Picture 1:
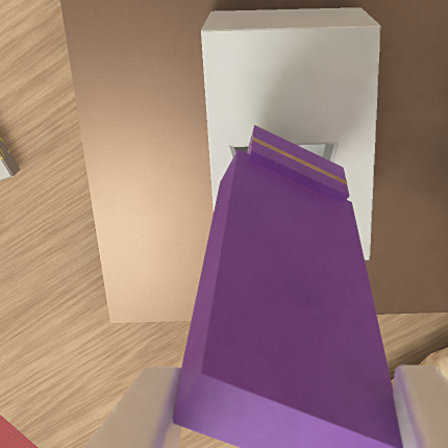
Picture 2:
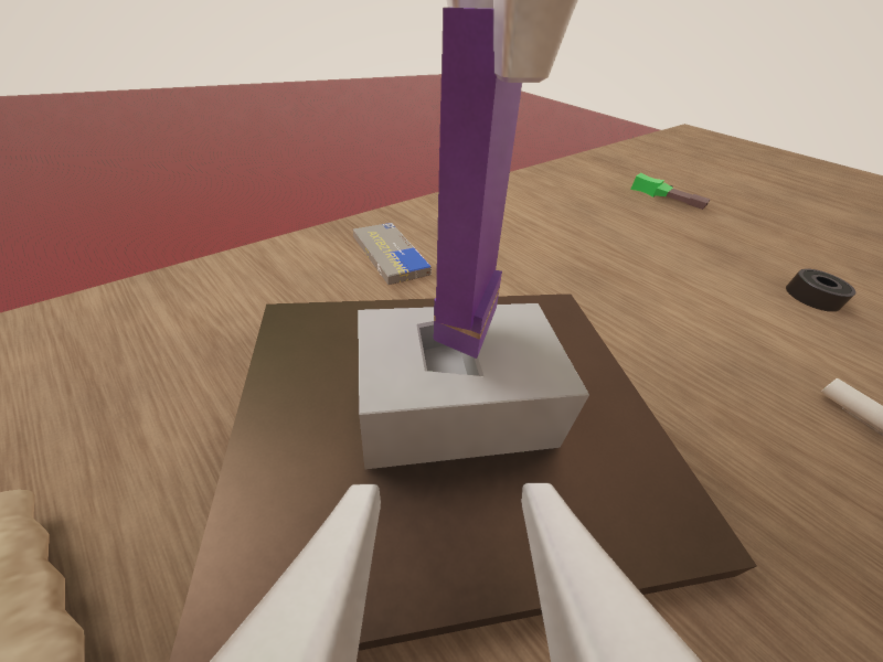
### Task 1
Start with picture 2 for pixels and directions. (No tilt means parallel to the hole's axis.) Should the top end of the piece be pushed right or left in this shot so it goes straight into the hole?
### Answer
Right.
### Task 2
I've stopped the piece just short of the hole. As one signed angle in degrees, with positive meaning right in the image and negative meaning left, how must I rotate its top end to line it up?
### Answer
3°
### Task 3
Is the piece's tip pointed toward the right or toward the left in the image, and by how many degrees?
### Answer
Toward the right, 3°
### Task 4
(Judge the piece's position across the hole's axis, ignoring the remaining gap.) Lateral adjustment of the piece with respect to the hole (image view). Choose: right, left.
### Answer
Left
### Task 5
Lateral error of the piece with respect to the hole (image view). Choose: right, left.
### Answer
Right
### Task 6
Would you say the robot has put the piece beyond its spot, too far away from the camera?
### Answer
Yes
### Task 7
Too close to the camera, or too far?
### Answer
Too far.
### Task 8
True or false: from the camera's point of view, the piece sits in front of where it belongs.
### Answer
False
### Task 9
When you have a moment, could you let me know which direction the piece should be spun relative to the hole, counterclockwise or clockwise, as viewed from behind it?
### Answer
Counterclockwise
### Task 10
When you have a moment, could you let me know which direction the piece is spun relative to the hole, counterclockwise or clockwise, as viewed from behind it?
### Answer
Clockwise
